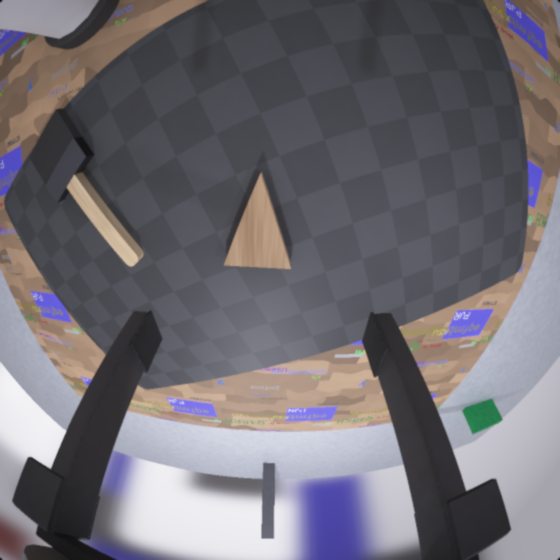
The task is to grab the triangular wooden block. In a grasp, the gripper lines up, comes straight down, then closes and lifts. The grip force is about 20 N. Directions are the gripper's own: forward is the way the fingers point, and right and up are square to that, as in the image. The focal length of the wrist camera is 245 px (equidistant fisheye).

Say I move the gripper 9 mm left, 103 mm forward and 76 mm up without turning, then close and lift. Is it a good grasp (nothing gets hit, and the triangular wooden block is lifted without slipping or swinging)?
No.

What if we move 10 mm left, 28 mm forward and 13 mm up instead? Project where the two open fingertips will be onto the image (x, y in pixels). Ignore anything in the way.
(155, 276) and (339, 275)

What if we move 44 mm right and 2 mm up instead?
(237, 325) and (436, 319)
